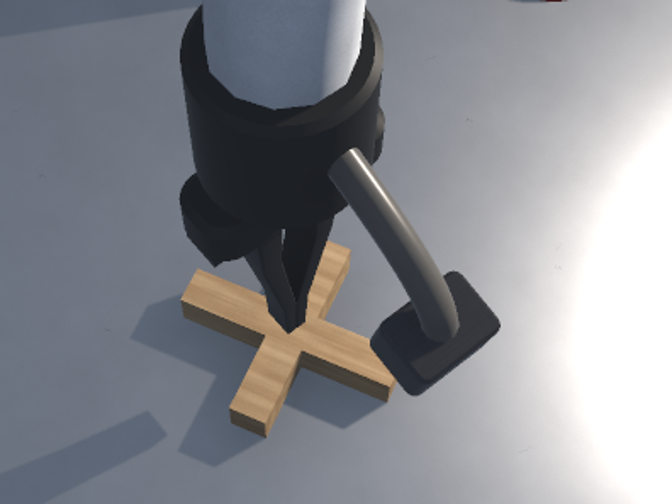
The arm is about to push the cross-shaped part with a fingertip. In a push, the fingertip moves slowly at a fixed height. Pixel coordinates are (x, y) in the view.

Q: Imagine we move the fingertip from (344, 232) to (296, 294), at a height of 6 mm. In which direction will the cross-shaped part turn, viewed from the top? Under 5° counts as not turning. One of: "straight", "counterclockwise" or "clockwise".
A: counterclockwise
